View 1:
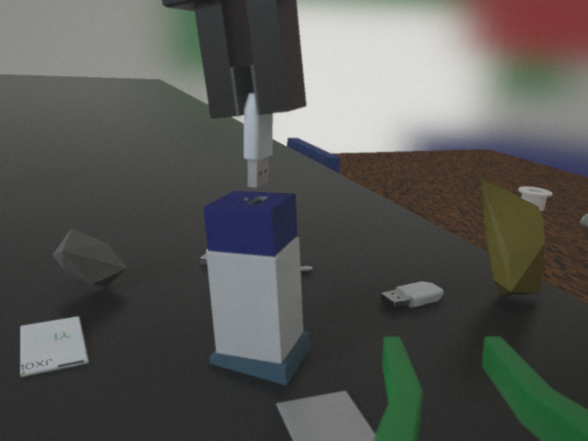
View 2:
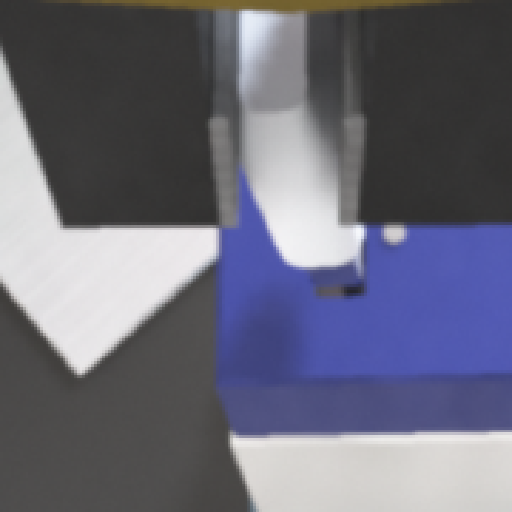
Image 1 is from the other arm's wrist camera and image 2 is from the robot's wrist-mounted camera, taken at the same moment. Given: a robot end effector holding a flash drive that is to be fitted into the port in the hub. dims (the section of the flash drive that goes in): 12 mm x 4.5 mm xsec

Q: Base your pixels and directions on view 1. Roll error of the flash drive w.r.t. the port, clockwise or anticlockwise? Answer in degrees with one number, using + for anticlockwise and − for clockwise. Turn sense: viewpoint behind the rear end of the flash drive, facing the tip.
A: 0
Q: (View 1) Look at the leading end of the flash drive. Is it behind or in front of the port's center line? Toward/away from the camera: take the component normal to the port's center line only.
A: Behind
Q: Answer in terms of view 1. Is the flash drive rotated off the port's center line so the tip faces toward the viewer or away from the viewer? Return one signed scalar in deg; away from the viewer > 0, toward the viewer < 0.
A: +2
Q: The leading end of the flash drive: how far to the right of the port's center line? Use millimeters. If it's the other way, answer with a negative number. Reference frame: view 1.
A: +0.6
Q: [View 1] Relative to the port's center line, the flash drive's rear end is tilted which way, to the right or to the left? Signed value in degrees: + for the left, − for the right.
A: -5
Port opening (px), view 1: (257, 200)
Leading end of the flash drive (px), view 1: (258, 184)
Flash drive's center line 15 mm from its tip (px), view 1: (258, 149)
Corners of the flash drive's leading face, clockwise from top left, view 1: (247, 187), (259, 181), (268, 182), (257, 188)
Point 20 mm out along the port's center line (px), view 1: (254, 153)
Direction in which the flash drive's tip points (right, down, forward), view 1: [-0.04, 0.95, 0.31]
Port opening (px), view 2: (339, 235)
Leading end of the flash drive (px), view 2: (336, 225)
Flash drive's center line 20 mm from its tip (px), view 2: (306, 139)
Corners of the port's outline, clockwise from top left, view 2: (312, 176), (363, 174), (366, 296), (314, 297)
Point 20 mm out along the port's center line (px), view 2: (330, 151)
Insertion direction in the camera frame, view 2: [0.09, 0.36, 0.93]
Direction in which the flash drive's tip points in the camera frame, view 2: [0.17, 0.35, 0.92]
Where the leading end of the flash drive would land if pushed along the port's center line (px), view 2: (339, 249)
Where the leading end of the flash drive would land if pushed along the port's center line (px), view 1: (259, 199)
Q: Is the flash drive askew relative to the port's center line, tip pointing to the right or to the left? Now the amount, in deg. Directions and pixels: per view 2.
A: 5° right
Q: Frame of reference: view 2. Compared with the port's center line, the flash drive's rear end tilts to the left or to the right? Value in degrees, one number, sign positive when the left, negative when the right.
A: +5
